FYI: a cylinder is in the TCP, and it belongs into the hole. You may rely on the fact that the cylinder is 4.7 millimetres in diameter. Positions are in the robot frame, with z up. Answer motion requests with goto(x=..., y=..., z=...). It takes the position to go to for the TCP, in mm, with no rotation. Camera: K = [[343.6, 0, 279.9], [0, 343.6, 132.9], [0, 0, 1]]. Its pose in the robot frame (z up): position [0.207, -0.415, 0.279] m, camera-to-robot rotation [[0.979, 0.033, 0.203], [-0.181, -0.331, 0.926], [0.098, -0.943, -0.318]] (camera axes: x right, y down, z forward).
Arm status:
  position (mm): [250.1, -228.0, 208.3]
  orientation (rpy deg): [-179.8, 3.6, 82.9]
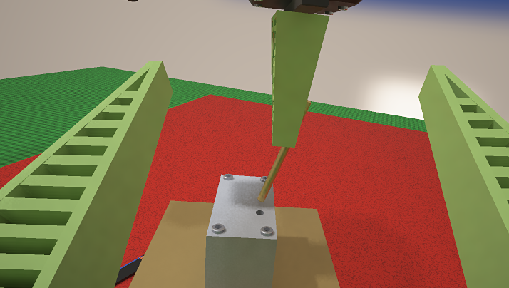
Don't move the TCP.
goto(x=250.1, y=-228.0, z=208.3)

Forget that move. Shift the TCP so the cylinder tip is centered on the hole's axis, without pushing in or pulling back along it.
goto(x=249.0, y=-236.4, z=208.3)
